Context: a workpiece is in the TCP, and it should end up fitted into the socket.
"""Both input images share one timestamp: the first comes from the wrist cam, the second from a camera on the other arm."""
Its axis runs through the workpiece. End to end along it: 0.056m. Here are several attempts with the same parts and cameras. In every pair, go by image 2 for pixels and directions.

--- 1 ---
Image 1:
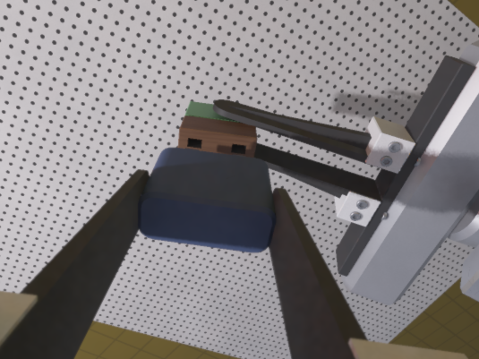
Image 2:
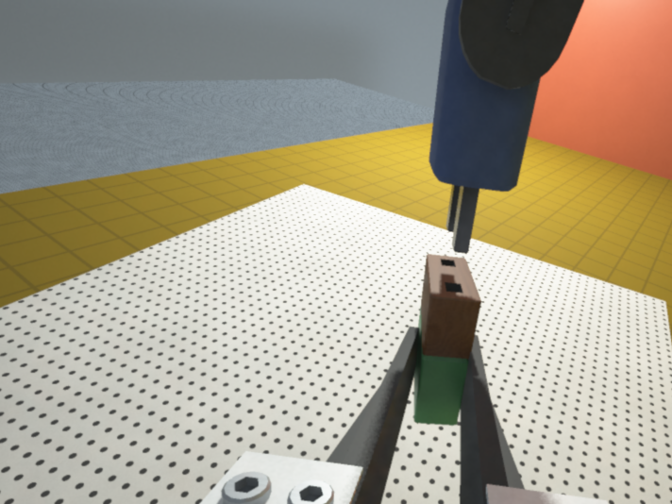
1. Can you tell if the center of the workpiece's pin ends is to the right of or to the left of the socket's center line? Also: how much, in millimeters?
0.0 mm
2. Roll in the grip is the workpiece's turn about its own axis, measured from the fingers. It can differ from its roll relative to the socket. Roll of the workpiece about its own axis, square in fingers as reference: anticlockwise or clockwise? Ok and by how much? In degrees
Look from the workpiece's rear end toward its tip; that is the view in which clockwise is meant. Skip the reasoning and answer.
0 degrees
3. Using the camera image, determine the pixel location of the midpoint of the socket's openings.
[450, 274]
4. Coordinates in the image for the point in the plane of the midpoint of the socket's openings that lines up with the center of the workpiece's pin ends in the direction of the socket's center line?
[450, 273]
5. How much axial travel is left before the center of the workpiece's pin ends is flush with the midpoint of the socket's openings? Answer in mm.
10.7 mm

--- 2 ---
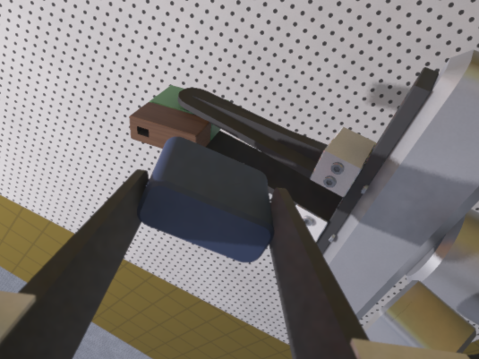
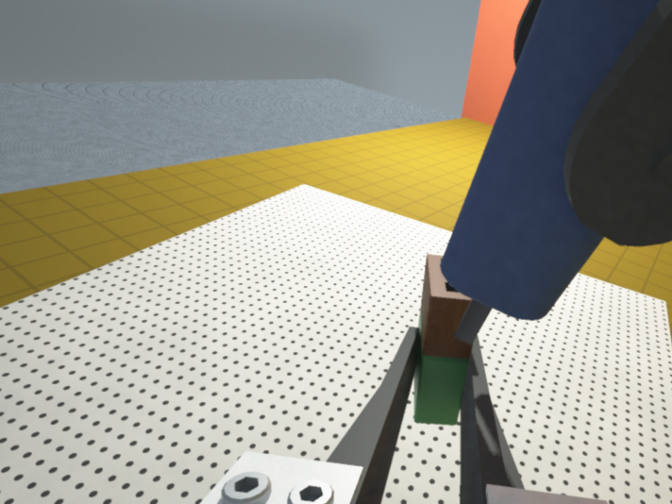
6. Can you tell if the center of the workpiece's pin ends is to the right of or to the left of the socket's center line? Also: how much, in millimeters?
right, 8.3 mm
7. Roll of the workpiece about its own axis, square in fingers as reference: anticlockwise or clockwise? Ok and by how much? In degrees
clockwise, 17 degrees
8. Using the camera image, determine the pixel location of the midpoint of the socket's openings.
[450, 274]
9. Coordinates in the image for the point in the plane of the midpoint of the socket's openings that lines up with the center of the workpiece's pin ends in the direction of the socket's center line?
[474, 320]
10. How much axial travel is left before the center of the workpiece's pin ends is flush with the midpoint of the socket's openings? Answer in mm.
4.6 mm

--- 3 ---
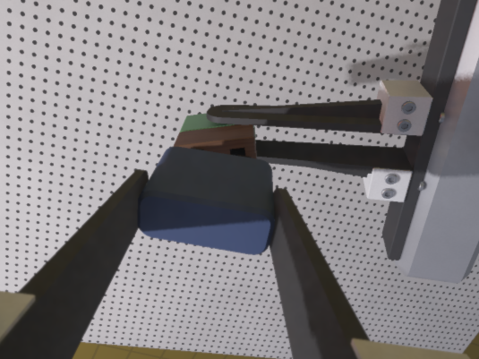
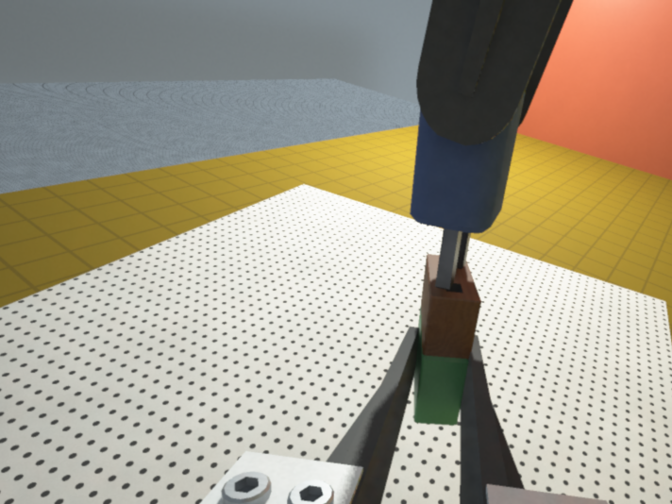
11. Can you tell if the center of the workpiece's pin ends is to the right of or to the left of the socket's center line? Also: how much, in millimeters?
right, 0.4 mm
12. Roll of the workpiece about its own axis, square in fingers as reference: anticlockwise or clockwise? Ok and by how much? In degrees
0 degrees
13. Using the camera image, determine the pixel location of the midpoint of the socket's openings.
[450, 274]
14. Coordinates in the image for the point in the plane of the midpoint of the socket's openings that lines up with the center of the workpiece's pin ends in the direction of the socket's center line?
[451, 277]
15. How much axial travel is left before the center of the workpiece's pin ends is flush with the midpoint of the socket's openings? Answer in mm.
0.7 mm

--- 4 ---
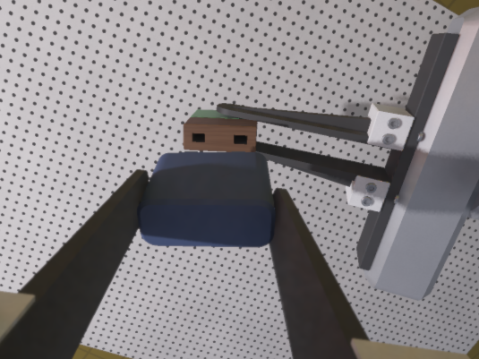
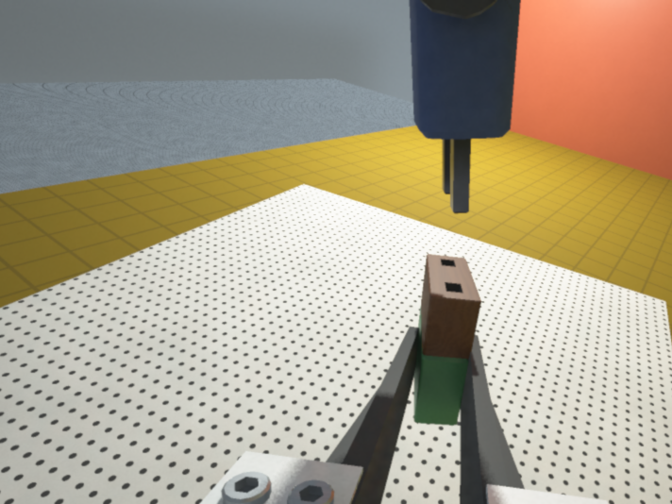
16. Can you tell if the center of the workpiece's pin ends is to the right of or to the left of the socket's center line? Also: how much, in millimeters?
left, 2.2 mm
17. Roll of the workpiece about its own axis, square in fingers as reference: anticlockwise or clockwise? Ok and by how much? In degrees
anticlockwise, 9 degrees
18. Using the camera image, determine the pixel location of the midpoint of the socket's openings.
[450, 274]
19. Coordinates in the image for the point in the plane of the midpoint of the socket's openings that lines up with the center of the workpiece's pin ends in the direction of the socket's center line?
[443, 273]
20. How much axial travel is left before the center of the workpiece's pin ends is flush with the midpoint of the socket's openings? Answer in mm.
21.5 mm
